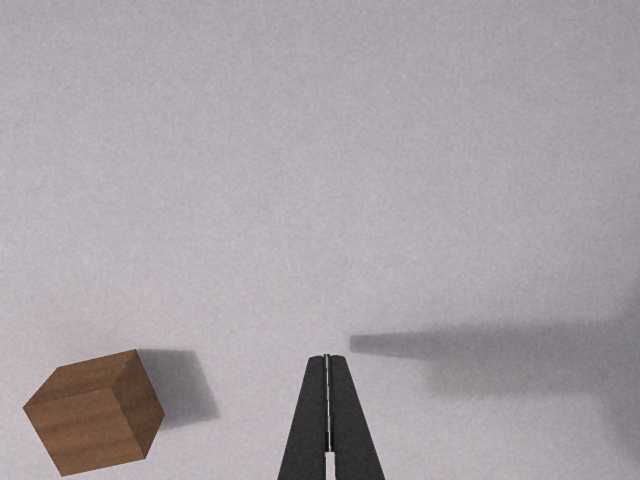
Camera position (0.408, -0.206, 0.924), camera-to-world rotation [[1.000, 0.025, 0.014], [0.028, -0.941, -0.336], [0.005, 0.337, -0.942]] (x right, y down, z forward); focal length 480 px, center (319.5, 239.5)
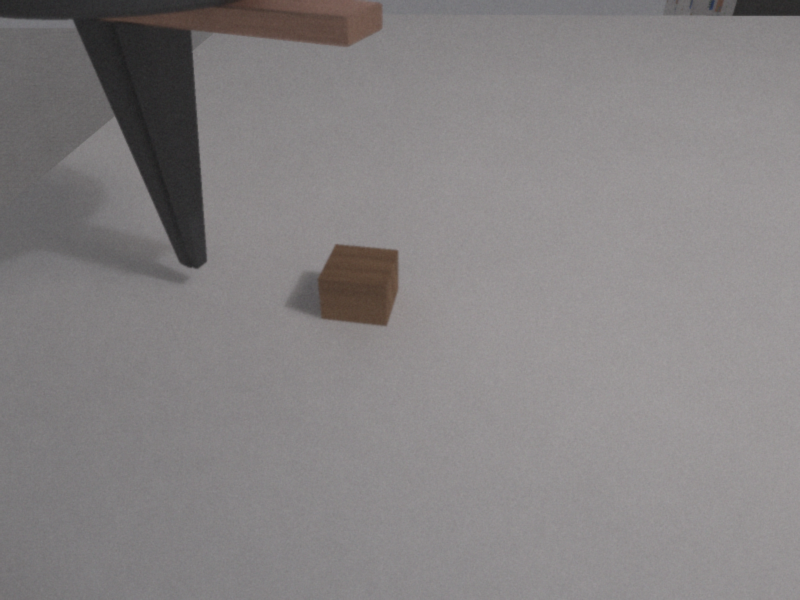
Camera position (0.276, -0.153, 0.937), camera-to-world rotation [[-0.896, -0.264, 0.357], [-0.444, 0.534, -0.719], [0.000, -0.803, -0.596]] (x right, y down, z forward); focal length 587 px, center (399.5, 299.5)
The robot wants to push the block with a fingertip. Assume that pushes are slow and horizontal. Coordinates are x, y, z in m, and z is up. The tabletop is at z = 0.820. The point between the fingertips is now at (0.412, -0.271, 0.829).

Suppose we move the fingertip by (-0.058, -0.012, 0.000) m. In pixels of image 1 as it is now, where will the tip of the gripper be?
(82, 400)

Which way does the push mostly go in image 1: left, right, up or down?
left

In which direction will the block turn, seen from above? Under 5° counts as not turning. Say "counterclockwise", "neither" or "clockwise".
counterclockwise
